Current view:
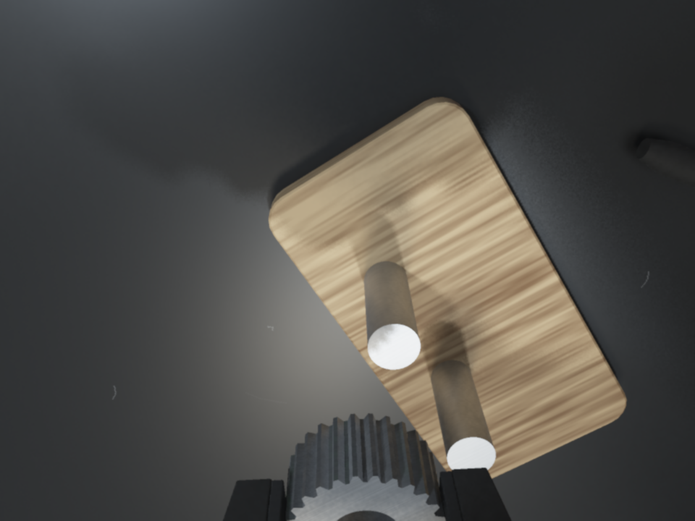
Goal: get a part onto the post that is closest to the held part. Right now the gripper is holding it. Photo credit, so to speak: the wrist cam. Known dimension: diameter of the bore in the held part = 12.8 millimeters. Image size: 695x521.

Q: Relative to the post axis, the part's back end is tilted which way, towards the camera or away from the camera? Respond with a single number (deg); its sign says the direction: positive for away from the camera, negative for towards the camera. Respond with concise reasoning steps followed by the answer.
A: If it were straight, the part would be seen about 41° from end-on
It's seen about 44° from end-on
Its back end leans 44 - 41 = 3° away from the camera, so its leading end points towards the camera
Final answer: 3
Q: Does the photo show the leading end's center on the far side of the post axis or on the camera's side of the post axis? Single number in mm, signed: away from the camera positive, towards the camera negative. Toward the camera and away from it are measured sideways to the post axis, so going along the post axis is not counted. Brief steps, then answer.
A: Leading end at [361, 471], post at [394, 347]
Gap along the axis ≈ 37.1 mm
Pushed straight on, it lands at [358, 364]
Its miss has a component of 15.1 px away from the camera
Scale that way ≈ 3.56 px/mm
Offset = 15.1 / 3.56 = 4.2 mm
Final answer: 4.2
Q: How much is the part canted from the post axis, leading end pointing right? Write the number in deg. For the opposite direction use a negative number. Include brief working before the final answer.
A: Leading end at [361, 471]
10 mm back along its center line: [363, 512]
If it were straight, that would be at [363, 510]
The difference has a component of 0.8 px right
At about 5.63 px/mm, that's 0.8 / 5.63 = 0.1 mm
Its back end leans asin(0.1 / 10) = 1° that way, so its leading end points left
Final answer: -1
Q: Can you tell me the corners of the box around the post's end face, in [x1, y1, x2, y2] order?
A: [367, 324, 420, 369]
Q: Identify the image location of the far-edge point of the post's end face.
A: [395, 369]
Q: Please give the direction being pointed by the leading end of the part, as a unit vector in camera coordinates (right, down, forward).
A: [-0.02, -0.44, 0.90]
